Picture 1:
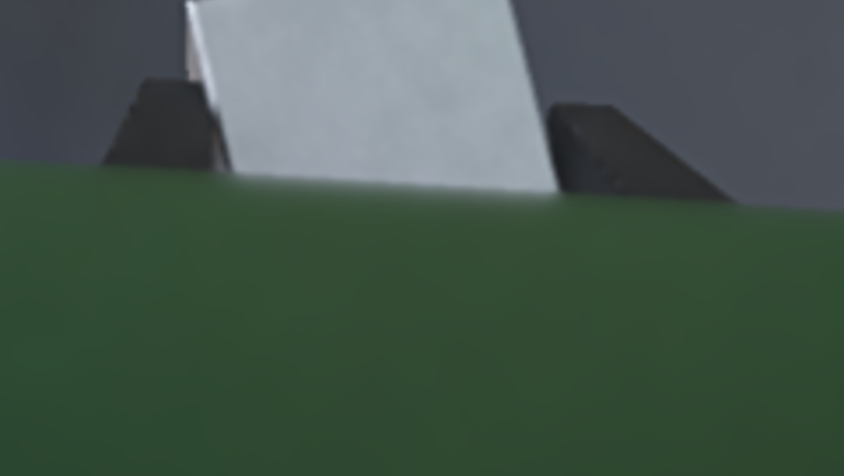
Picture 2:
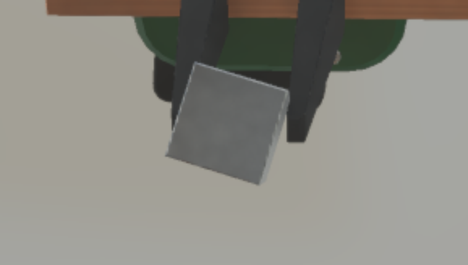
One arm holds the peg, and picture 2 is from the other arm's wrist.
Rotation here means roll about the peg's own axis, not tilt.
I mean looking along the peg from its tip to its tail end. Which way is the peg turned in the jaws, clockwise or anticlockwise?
Clockwise
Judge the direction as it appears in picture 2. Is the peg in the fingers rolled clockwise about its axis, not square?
Yes
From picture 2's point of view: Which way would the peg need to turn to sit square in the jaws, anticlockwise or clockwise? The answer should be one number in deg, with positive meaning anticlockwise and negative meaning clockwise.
16
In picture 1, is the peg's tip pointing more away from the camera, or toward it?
Away
